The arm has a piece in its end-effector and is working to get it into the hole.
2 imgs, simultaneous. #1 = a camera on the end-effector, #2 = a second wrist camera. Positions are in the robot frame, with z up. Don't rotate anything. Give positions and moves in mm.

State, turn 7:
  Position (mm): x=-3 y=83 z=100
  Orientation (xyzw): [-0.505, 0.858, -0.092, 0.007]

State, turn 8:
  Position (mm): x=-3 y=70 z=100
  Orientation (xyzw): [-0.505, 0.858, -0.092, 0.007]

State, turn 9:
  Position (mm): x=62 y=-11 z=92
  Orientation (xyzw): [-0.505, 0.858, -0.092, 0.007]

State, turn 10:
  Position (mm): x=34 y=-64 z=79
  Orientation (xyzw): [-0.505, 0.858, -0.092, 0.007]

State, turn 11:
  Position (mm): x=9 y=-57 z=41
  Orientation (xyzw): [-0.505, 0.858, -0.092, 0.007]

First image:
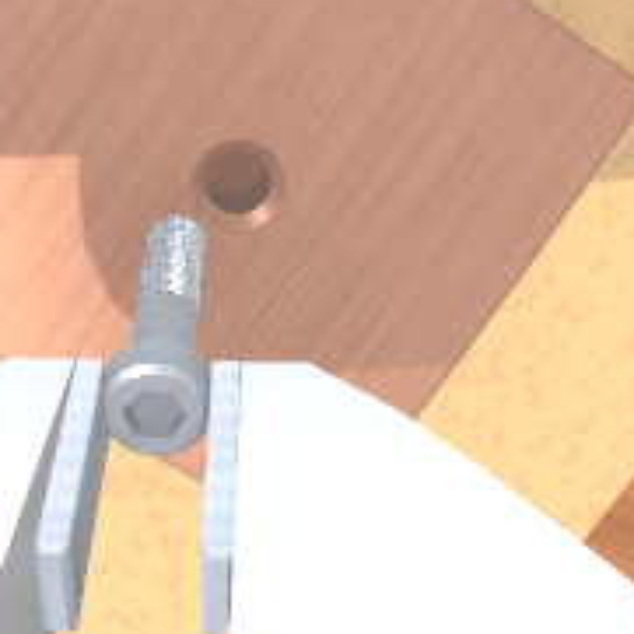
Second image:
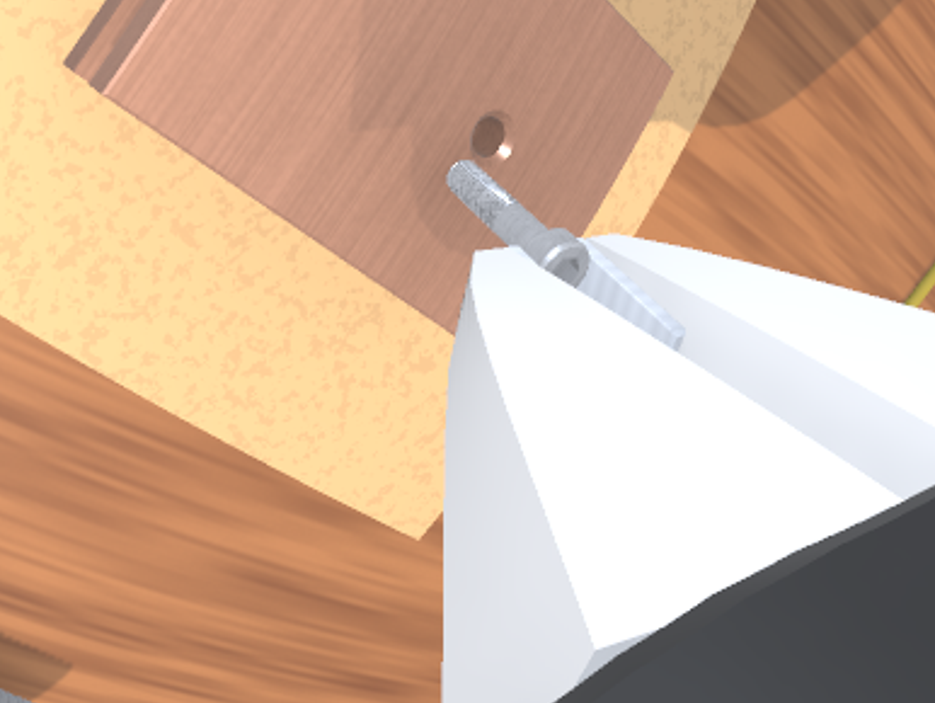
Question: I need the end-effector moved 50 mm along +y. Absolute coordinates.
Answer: x=9 y=-7 z=41

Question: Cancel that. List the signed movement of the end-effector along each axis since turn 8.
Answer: x=12 y=-127 z=-59
